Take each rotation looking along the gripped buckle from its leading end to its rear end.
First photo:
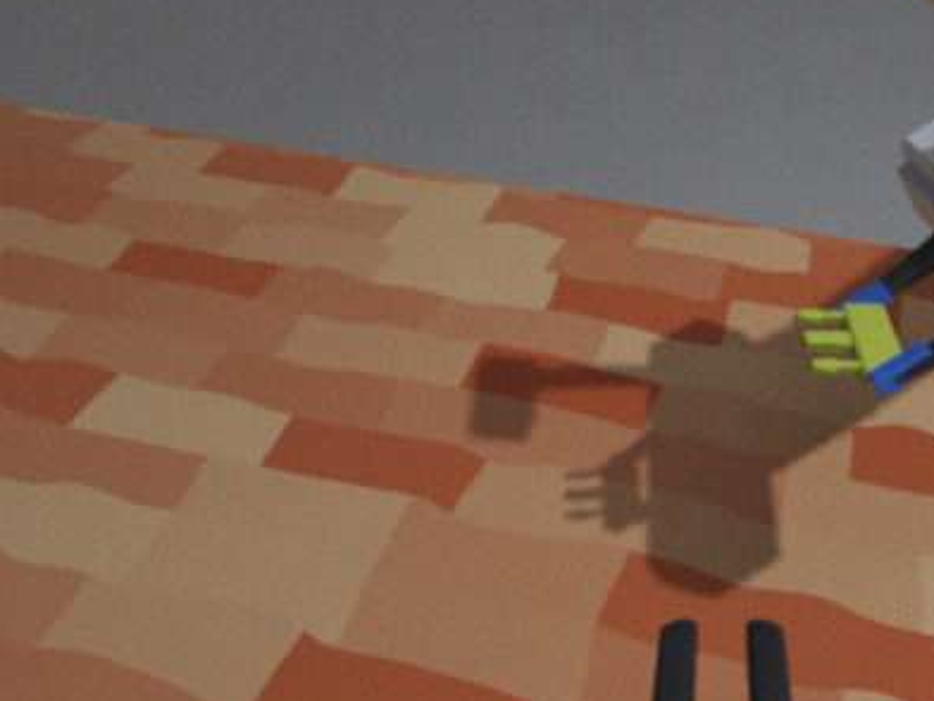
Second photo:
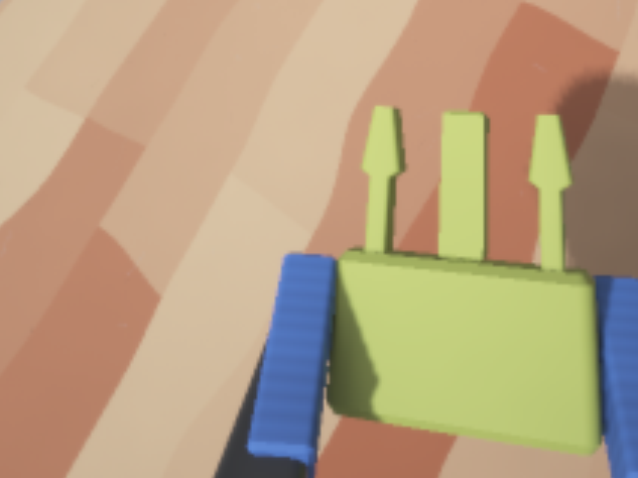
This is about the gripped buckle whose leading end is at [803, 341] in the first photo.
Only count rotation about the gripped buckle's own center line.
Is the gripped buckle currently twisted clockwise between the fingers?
Yes
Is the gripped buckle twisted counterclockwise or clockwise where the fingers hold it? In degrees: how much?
Clockwise, 15 deg
